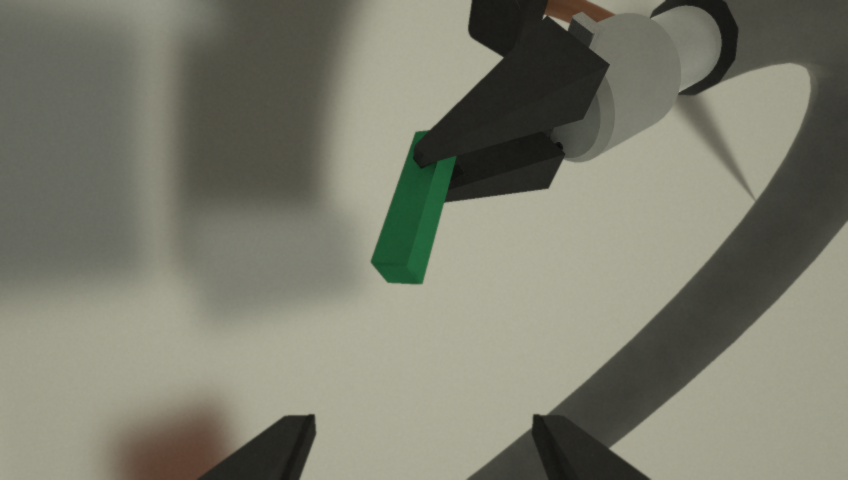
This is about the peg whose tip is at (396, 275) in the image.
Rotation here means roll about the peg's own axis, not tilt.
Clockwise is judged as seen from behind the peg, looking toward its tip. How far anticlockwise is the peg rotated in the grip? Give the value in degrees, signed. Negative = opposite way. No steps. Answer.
-23

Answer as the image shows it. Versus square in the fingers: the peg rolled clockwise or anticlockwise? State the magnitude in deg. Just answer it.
23 degrees anticlockwise

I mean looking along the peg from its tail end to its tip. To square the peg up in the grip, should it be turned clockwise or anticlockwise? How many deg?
23 degrees anticlockwise
